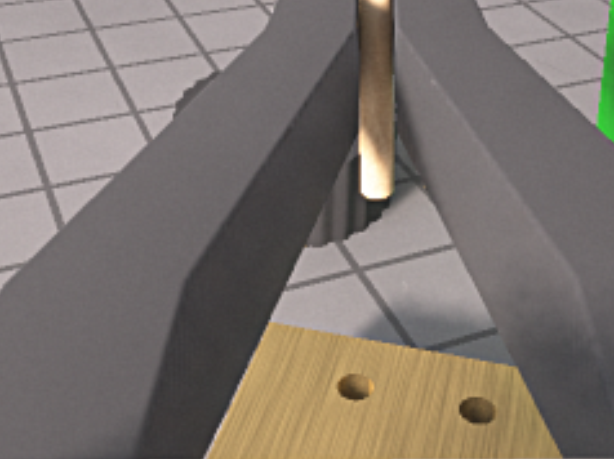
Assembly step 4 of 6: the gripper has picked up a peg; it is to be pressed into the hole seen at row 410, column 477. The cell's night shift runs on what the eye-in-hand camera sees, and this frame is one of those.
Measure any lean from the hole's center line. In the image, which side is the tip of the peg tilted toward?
Right
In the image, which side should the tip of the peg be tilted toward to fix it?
Left
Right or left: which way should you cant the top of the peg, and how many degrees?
Right, 3 degrees
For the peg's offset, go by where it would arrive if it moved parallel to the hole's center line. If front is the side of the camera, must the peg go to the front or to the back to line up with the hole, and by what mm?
To the front, 3.9 mm.
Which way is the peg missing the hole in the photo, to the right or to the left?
It's missing it to the left.
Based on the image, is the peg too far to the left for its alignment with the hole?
Yes
